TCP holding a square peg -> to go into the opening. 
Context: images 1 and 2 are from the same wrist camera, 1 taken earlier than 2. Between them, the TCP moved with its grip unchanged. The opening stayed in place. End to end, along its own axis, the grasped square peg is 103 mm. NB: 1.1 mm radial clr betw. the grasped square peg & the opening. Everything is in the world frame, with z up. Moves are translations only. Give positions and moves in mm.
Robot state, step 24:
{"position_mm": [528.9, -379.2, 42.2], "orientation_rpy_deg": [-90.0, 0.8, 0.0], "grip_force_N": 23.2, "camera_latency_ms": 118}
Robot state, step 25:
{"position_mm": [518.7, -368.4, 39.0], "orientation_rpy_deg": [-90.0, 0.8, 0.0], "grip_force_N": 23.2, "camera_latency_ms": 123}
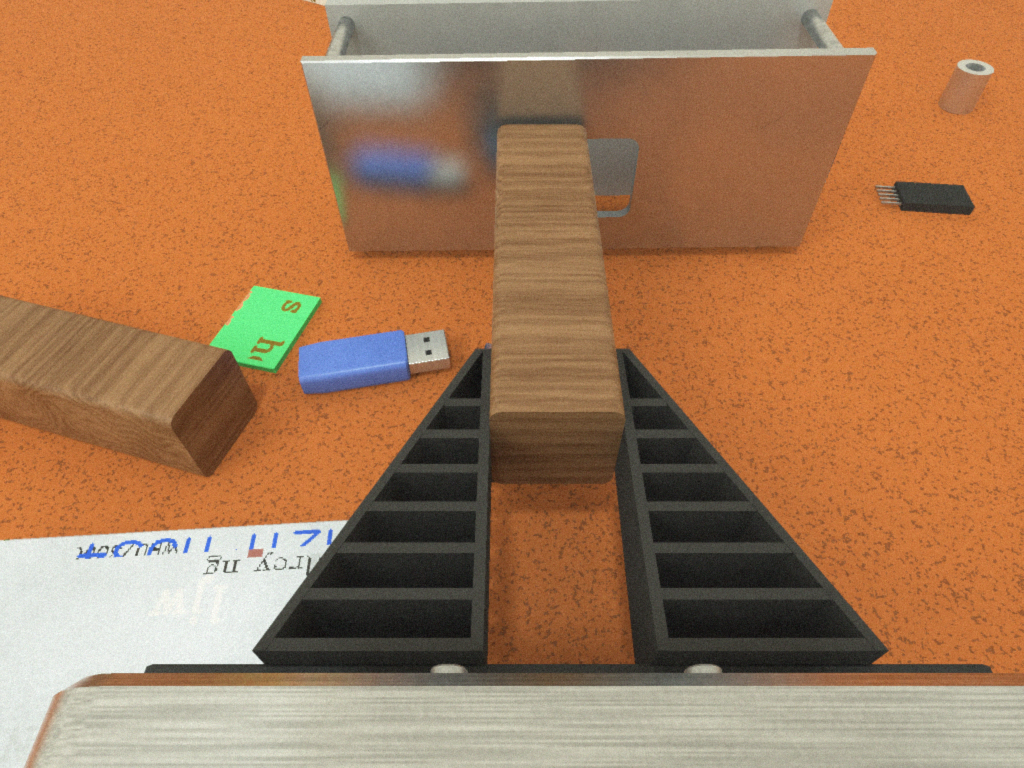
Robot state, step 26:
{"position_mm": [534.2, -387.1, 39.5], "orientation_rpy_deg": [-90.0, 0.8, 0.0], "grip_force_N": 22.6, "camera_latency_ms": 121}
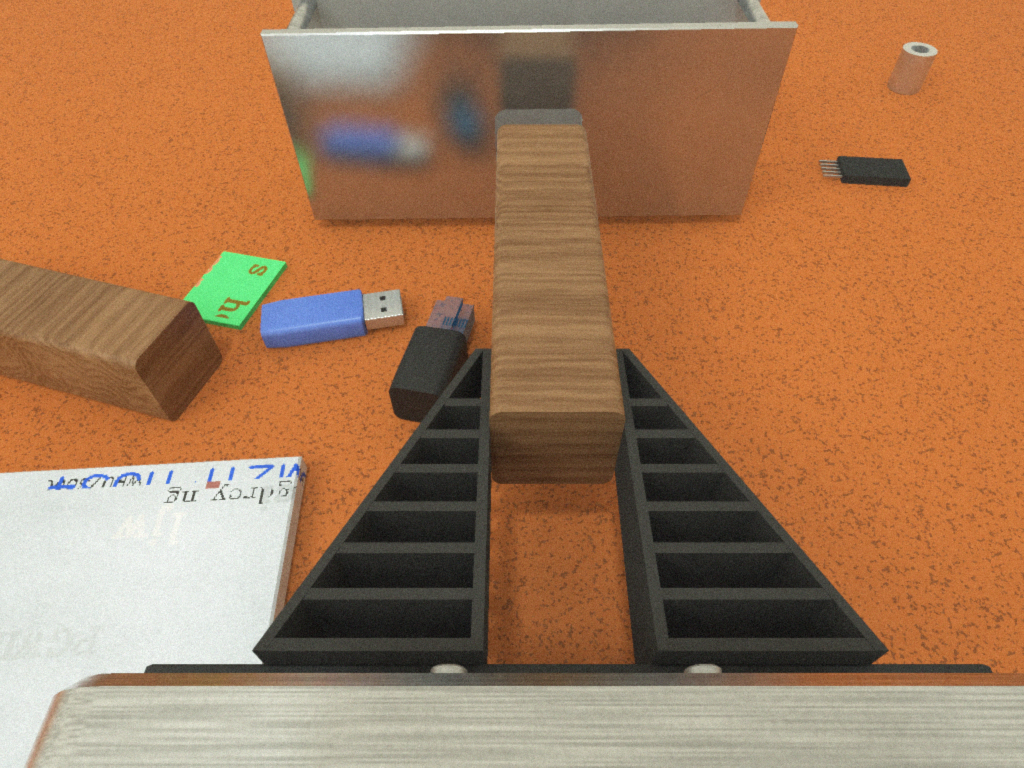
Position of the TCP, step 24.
[528.9, -379.2, 42.2]
